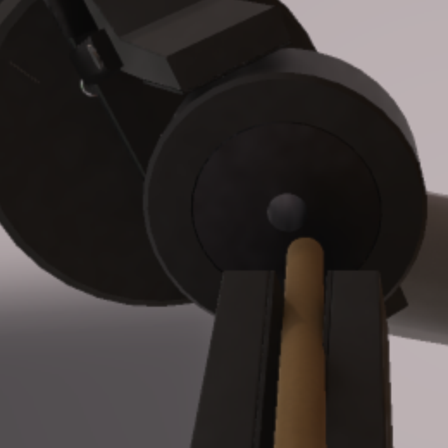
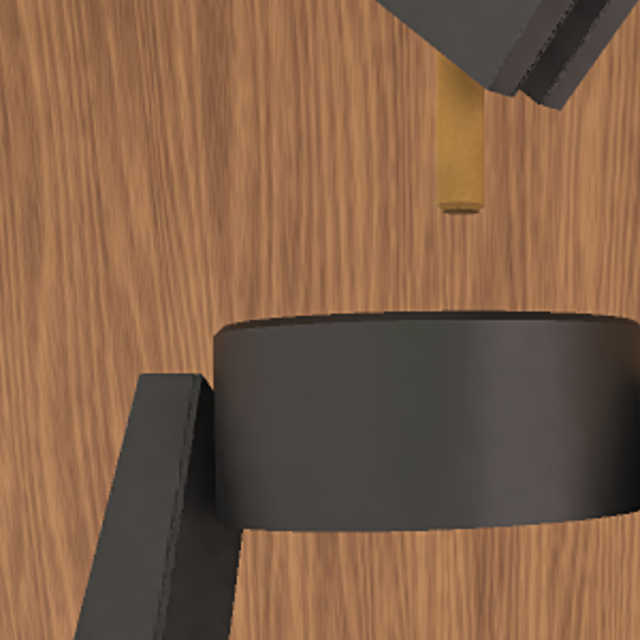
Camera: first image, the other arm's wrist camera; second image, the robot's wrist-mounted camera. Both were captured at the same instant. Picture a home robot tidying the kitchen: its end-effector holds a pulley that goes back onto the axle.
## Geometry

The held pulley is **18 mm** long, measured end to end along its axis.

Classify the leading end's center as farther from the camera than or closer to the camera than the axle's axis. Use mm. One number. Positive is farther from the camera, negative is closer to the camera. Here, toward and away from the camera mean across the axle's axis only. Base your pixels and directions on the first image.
-1.3
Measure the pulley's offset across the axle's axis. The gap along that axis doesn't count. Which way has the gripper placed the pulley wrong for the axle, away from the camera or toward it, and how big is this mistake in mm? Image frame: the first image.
Toward the camera, 1.3 mm.
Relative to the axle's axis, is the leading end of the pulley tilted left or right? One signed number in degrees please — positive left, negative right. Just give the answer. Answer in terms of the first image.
1
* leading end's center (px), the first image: (287, 212)
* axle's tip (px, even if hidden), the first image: (305, 252)
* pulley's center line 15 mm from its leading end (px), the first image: (292, 181)
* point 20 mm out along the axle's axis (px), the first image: (306, 204)
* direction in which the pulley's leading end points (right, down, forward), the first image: [0.12, 0.38, -0.92]
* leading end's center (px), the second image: (434, 327)
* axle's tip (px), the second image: (460, 211)
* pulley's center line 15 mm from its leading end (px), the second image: (437, 478)
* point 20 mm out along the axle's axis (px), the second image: (461, 409)
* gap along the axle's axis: 11.9 mm
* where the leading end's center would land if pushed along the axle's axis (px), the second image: (434, 208)
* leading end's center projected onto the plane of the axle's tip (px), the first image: (285, 242)
